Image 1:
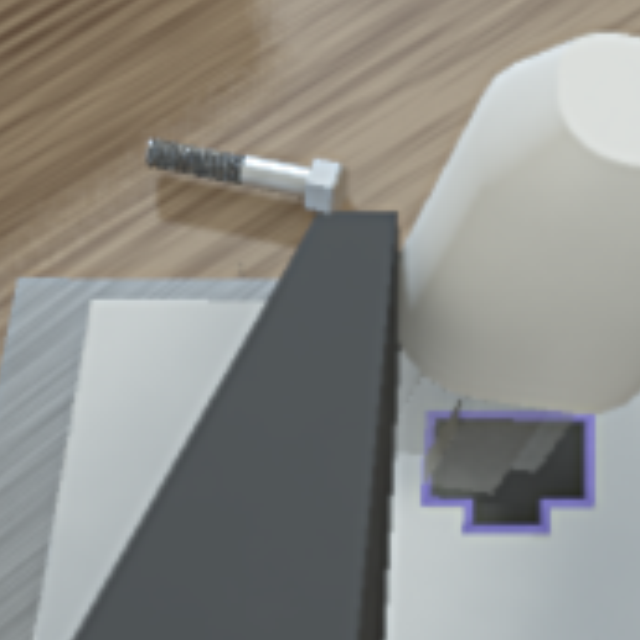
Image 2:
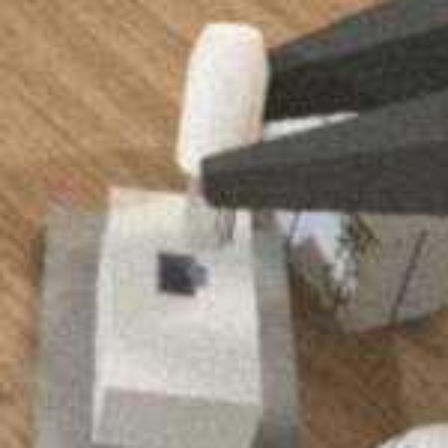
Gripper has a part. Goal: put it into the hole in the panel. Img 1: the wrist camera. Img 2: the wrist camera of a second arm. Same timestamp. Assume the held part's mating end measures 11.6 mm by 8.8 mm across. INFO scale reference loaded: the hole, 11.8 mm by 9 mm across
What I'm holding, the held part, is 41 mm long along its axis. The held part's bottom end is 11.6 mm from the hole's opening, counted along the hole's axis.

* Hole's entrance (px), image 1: (509, 458)
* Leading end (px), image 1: (457, 421)
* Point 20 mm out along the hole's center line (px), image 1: (492, 328)
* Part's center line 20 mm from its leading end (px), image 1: (545, 283)
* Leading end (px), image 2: (201, 241)
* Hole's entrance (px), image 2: (176, 274)
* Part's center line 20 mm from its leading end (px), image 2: (217, 142)
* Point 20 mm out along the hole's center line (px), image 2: (194, 196)
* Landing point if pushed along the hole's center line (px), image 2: (190, 285)
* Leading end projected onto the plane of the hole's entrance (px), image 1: (469, 492)
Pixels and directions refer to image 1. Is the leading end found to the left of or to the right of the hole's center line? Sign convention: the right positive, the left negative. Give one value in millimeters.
-3.4
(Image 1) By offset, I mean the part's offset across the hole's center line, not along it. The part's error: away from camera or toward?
Toward the camera.
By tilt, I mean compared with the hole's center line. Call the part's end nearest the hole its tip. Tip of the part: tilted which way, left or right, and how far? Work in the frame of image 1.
21° to the left
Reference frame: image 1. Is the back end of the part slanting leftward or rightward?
It slants rightward.
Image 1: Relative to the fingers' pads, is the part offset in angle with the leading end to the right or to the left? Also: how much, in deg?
Left, 19°
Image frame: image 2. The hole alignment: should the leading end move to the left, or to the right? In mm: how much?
Left, 3.3 mm
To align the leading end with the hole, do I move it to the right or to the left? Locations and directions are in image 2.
Left
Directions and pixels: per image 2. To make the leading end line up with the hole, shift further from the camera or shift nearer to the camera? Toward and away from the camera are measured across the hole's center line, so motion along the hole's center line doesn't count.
Further
